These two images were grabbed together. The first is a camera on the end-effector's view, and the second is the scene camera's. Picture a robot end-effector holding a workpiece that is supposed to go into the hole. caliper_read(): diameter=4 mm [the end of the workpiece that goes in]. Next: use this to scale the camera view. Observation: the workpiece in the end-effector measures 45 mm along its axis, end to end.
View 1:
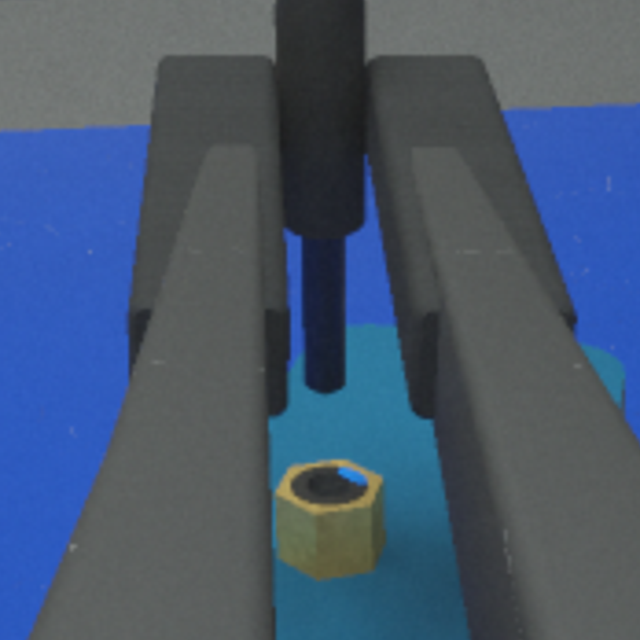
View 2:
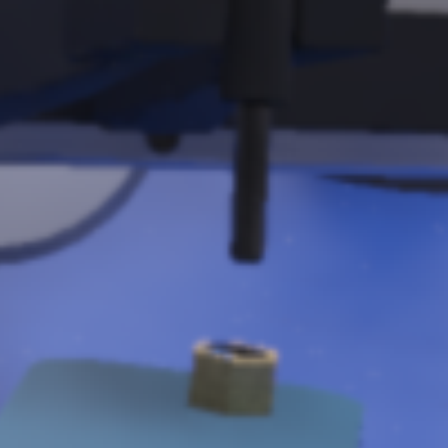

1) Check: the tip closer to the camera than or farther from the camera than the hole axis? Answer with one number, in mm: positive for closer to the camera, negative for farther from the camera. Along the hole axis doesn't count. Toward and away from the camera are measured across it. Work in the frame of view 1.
0
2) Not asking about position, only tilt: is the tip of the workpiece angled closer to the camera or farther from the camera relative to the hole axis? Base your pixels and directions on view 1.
Farther
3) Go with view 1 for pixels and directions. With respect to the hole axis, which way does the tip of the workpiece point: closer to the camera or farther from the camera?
Farther
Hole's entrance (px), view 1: (329, 485)
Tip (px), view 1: (325, 385)
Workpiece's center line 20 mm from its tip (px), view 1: (322, 196)
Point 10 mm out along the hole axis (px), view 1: (325, 384)
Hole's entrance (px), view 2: (236, 351)
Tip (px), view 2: (246, 263)
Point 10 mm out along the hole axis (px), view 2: (246, 262)
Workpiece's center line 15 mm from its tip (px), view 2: (252, 128)
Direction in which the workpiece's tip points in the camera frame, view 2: [-0.05, 1.00, -0.04]
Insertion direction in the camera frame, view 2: [-0.10, 0.98, 0.16]
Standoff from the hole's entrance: 10 mm
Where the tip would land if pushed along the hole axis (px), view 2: (236, 351)
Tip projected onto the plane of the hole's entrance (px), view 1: (329, 485)
